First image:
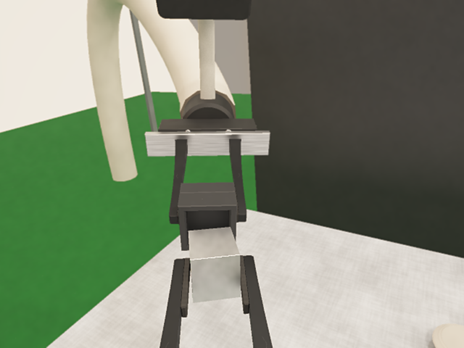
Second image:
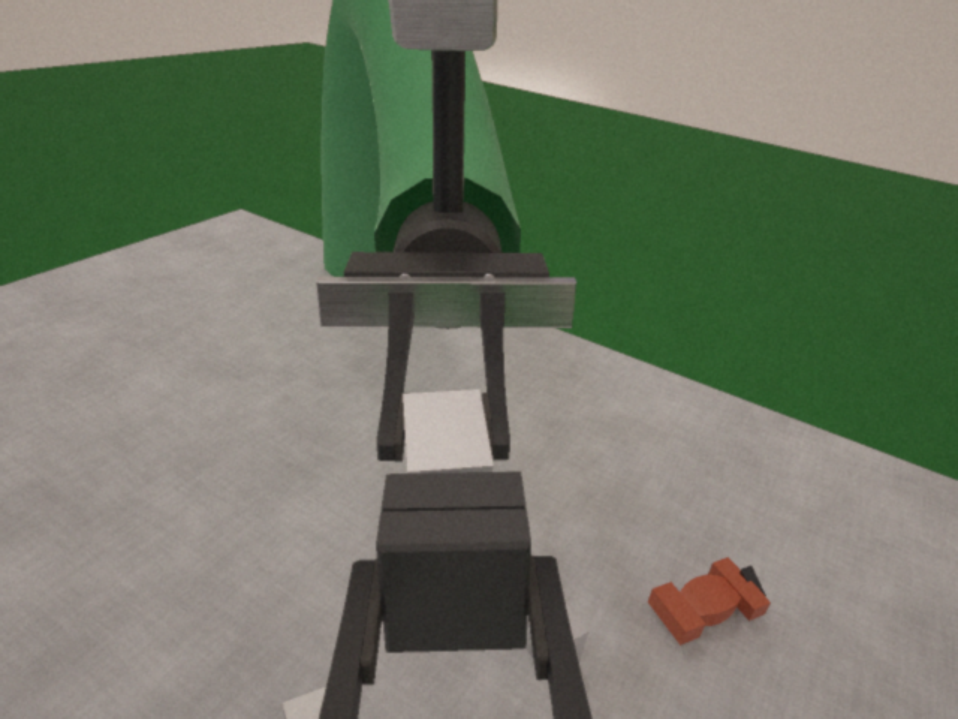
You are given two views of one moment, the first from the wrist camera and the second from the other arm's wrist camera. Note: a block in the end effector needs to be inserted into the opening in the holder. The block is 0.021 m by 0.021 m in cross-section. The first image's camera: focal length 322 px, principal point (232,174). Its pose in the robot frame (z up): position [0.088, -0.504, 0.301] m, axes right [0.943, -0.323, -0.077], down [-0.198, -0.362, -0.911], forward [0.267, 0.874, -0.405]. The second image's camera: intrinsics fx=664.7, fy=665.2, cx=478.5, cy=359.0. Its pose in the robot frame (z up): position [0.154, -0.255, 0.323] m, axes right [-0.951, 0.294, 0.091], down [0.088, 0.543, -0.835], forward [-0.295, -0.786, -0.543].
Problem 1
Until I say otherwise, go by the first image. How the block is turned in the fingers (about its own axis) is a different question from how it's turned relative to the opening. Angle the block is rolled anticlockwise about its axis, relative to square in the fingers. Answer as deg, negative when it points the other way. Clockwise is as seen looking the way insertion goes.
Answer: +1

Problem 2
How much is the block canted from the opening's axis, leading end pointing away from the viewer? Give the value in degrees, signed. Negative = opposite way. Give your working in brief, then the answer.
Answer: Leading end at (210,247)
20 mm back along its center line: (214,269)
If it were straight, that would be at (210,278)
The difference has a component of 7.6 px toward the viewer
At about 1.6 px/mm, that's 7.6 / 1.6 = 4.7 mm
Its rear end leans asin(4.7 / 20) = 14° that way, so its leading end points away from the viewer
Answer: +14

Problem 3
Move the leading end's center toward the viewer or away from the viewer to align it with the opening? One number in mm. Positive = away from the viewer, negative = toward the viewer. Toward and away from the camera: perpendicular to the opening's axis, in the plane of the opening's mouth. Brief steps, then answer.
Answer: The first image: leading end at (210,247), opening at (208,229)
The second image: leading end at (450,495), opening at (454,523)
Let g be the gap along the axis, d the offset away from the first image's camera, and s the offset to the right in the first image
s ≈ 1.2 mm
In the first image it looks 9.3 mm out along the axis: 0.63 g + 0.78 d = 9.3
In the second image it looks 6.9 mm out along the axis: 0.66 g - 0.75 d - 0.02 s = 6.9
Solving: g = 12.5 mm, d = 1.8 mm
Answer: -1.8

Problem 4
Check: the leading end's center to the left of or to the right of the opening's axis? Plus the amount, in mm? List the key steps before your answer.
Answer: Leading end at (210,247), opening at (208,229)
Gap along the axis ≈ 12.6 mm
Pushed straight in, it lands at (210,231)
Its miss has a component of 2.2 px to the right
Scale that way ≈ 1.86 px/mm
Offset = 2.2 / 1.86 = 1.2 mm
Answer: Right, 1.2 mm

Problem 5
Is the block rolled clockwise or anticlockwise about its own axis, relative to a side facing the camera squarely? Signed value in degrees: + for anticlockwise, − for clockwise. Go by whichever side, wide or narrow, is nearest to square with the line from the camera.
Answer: -7

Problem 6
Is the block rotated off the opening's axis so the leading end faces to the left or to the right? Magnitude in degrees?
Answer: Left, 5°

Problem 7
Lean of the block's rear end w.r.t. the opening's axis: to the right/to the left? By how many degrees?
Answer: Right, 5°
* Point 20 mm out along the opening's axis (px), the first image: (208,255)
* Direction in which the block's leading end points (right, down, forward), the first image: [-0.15, -0.27, 0.95]
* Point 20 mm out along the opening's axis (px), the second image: (454,472)
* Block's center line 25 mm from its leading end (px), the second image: (442,424)
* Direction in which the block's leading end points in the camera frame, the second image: [0.12, 0.65, -0.75]
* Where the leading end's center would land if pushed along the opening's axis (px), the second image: (450,529)
